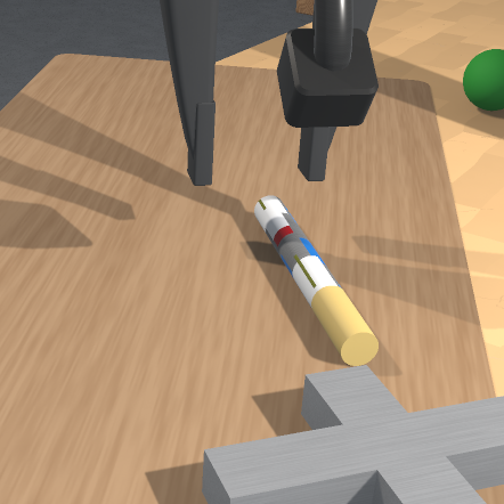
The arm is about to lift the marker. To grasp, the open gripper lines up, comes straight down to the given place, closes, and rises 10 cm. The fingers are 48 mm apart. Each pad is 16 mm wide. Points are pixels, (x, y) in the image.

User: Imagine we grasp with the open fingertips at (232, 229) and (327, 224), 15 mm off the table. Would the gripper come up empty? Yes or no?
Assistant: Yes
